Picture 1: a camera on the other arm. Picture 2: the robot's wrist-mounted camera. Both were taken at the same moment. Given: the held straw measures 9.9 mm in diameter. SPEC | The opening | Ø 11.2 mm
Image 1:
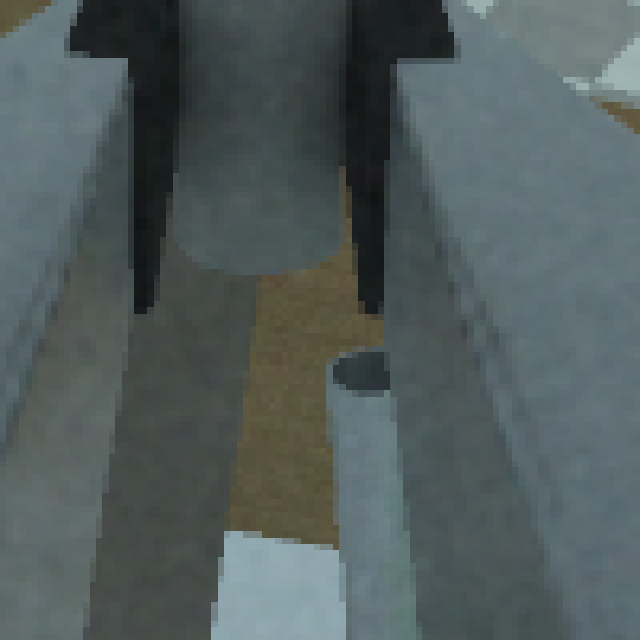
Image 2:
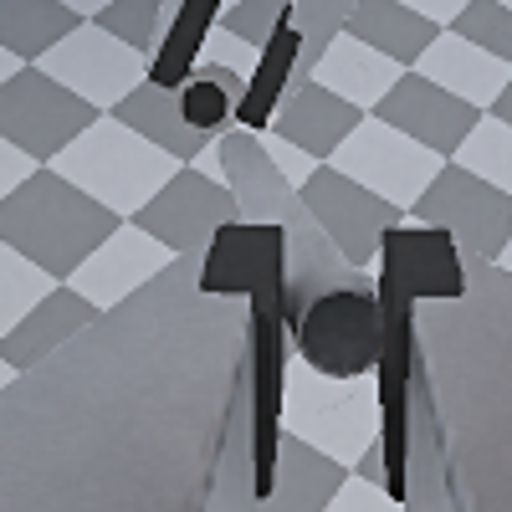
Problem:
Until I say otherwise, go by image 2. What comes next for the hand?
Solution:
Swing the held straw's tail end 4.9° to the left and 3.1° toward the top of the picture, pivoting on its tip. Move the held straw 9 mm to the left and 10 mm toward the top of the picture. Then slide it straight in.
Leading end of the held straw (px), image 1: [374, 371]
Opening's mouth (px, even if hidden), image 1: [258, 238]
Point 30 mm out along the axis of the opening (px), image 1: [254, 498]
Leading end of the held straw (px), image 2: [238, 151]
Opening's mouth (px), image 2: [203, 104]
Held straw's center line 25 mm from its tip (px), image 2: [246, 165]
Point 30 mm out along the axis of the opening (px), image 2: [197, 108]
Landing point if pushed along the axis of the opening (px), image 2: [239, 146]
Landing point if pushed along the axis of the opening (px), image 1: [381, 215]
